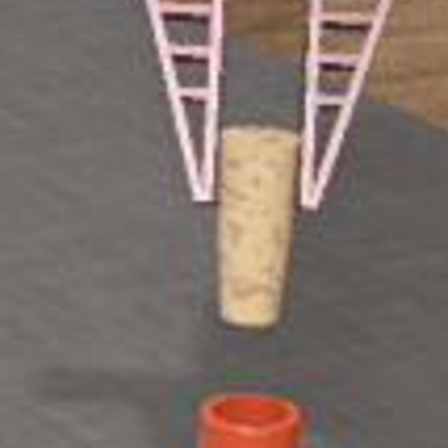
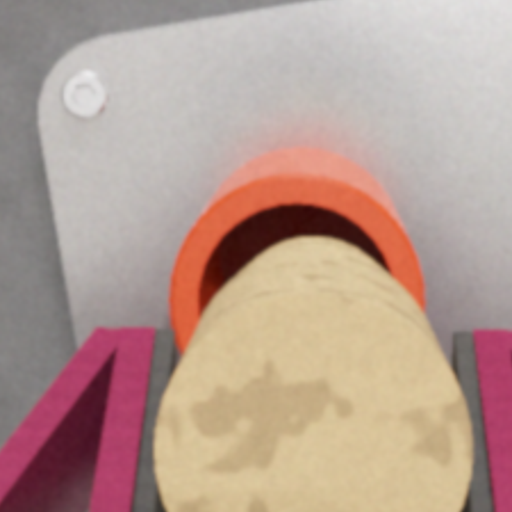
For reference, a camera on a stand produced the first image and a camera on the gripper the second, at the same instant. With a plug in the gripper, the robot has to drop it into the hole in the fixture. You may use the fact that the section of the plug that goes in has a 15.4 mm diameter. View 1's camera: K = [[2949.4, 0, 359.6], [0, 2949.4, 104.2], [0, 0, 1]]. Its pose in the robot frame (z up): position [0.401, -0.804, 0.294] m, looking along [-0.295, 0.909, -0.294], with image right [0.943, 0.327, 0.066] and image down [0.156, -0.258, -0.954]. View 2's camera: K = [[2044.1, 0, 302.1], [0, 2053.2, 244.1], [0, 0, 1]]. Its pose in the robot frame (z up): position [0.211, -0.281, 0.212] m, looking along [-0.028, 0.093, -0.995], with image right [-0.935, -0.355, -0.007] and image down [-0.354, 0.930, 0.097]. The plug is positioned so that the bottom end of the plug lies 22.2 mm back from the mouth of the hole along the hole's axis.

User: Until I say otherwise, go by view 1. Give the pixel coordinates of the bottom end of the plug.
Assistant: (249, 315)
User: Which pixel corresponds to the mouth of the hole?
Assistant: (250, 411)
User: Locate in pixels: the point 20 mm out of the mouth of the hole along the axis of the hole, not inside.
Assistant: (255, 323)
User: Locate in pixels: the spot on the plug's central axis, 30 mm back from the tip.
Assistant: (257, 177)
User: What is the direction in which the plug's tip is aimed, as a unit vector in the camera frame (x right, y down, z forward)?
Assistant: [-0.06, 0.96, 0.26]
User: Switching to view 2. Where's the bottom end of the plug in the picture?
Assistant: (313, 322)
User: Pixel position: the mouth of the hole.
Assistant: (296, 302)
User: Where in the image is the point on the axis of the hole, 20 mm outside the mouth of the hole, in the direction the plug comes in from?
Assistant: (294, 337)
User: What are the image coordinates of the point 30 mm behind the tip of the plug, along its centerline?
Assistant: (313, 415)
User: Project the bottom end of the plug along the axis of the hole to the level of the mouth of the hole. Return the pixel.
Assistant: (313, 285)
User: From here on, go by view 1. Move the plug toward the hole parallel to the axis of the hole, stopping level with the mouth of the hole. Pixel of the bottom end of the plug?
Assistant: (244, 413)
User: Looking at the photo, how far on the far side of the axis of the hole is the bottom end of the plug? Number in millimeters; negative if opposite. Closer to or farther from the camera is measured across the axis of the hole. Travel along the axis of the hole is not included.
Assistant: -1
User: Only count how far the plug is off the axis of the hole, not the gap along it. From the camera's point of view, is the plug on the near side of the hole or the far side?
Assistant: The near side.
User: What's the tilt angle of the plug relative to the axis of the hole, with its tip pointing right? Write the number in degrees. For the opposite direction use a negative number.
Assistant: 0
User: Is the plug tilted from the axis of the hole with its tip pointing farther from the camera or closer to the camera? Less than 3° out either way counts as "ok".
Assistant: ok
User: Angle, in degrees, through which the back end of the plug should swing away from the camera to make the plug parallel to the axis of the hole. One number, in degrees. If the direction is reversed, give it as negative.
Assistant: -2
